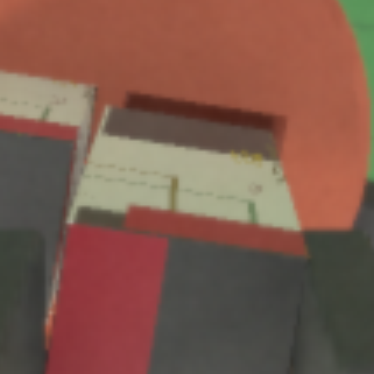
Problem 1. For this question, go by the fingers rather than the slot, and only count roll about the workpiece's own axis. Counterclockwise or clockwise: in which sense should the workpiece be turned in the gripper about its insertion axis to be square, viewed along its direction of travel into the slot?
Counterclockwise
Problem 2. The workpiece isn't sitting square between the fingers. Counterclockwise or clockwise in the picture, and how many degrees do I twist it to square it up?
Counterclockwise, 9°
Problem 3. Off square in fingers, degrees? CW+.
+9°
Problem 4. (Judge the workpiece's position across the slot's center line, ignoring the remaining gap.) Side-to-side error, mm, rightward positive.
-2.1 mm
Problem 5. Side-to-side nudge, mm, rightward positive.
2.1 mm
